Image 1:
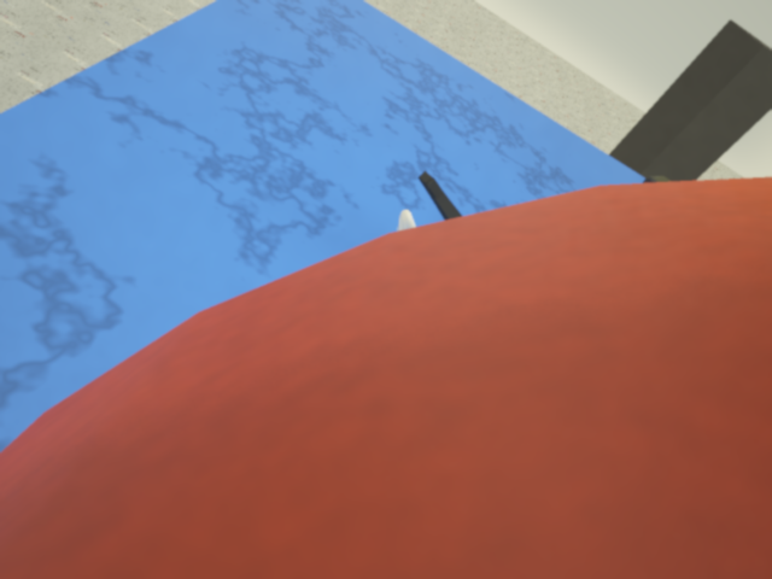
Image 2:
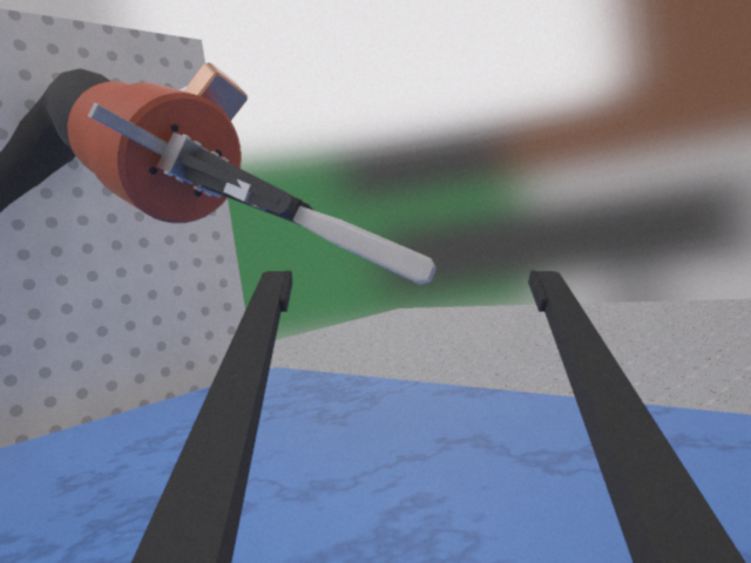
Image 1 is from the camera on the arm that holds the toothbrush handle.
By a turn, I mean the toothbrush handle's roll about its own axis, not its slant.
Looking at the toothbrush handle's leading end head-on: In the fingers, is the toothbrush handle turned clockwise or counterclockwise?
Counterclockwise
